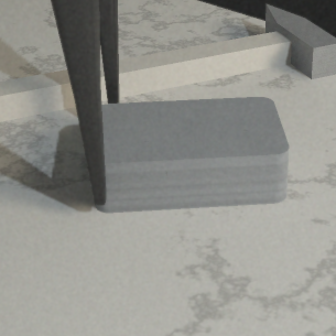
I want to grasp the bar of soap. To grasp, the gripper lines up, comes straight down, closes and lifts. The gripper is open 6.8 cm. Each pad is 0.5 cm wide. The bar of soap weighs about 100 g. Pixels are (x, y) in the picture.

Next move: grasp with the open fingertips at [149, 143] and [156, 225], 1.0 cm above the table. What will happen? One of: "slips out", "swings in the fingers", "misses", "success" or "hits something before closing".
hits something before closing
